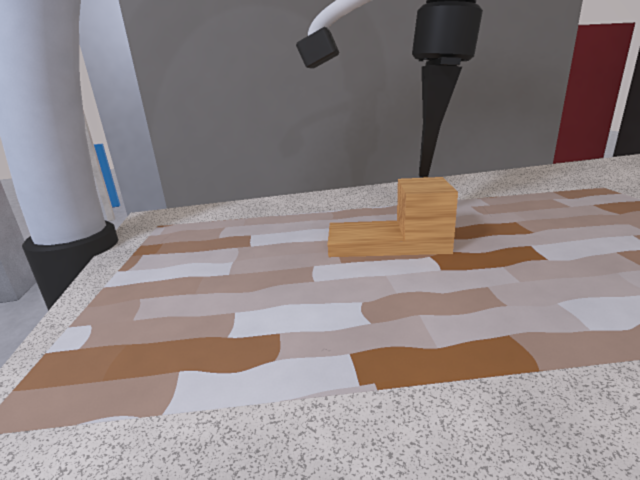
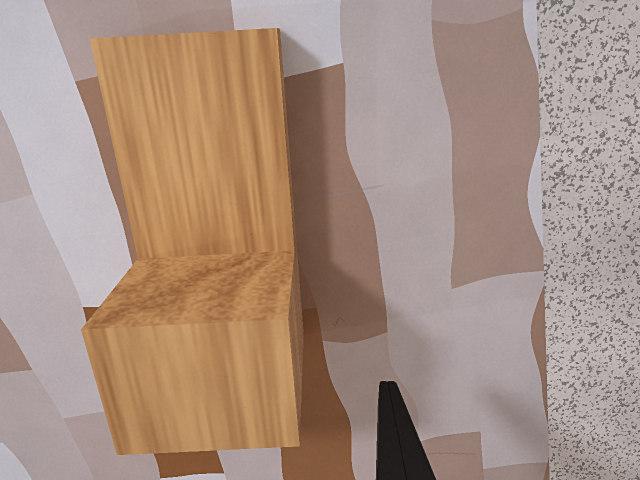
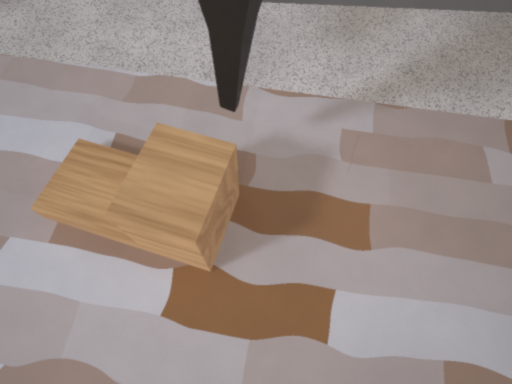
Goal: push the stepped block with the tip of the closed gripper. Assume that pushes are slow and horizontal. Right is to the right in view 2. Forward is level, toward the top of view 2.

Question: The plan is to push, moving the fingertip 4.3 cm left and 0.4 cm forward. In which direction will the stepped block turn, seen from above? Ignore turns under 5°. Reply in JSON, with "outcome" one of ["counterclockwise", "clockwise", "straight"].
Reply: {"outcome": "clockwise"}

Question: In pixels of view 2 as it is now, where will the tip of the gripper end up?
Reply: (247, 380)

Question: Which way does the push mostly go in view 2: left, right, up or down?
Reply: left

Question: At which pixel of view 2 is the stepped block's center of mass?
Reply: (213, 281)

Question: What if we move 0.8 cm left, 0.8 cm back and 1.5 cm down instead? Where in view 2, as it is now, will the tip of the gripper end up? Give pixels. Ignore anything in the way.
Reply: (355, 380)

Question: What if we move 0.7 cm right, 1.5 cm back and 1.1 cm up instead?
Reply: (410, 454)

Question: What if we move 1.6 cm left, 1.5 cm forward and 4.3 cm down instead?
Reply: (330, 283)
